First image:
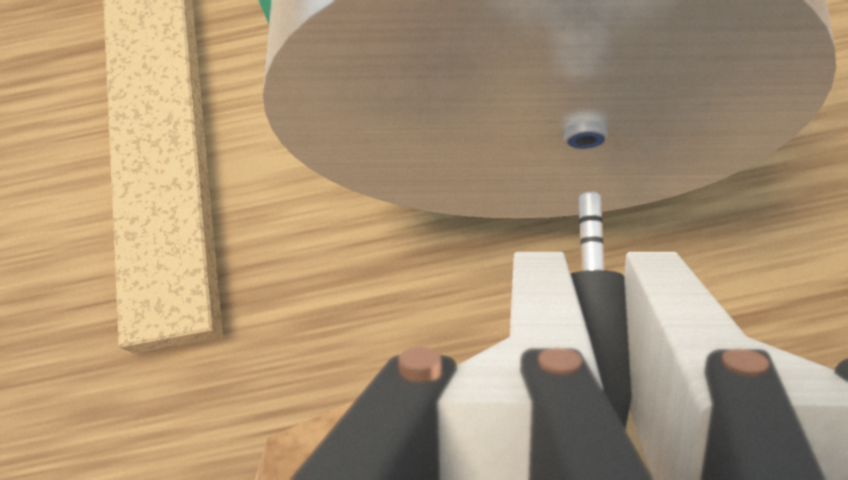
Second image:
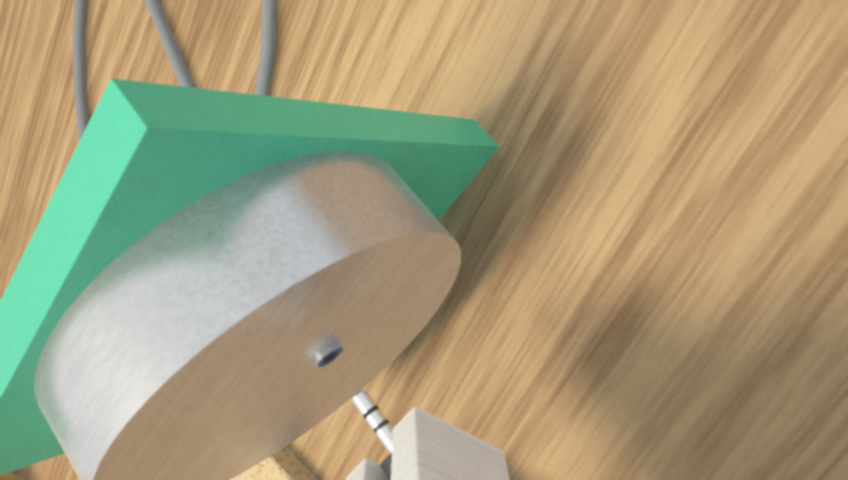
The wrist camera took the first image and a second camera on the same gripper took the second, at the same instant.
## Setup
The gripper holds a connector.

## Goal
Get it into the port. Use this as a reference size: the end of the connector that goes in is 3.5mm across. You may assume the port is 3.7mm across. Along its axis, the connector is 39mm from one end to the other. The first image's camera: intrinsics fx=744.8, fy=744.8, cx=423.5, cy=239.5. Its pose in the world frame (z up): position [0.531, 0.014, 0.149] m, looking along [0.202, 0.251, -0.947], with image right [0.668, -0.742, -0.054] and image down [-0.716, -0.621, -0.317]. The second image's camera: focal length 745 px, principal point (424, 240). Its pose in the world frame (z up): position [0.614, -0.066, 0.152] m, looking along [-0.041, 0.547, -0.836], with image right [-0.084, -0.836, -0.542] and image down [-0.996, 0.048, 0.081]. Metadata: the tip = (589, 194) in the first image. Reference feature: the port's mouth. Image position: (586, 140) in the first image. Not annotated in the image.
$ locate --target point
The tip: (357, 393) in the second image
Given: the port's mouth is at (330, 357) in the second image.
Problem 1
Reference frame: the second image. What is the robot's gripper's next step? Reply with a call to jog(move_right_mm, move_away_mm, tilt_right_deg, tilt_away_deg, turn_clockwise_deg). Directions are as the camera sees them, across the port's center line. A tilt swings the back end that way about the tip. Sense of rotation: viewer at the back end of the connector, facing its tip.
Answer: jog(0.0, 0.1, 0, 0, 0)
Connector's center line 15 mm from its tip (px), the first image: (593, 284)
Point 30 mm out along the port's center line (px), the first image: (596, 318)
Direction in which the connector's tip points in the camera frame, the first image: [0.03, -0.95, 0.32]
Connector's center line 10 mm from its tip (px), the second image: (387, 434)
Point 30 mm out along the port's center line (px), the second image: (419, 477)
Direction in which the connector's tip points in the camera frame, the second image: [-0.61, -0.73, 0.32]
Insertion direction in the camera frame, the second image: [-0.61, -0.72, 0.33]
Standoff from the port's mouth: 9.6 mm
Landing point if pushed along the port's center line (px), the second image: (330, 357)
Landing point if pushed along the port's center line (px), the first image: (586, 140)

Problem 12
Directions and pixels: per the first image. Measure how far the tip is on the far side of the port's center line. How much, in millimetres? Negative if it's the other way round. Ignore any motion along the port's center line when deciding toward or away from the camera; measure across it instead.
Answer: -0.1
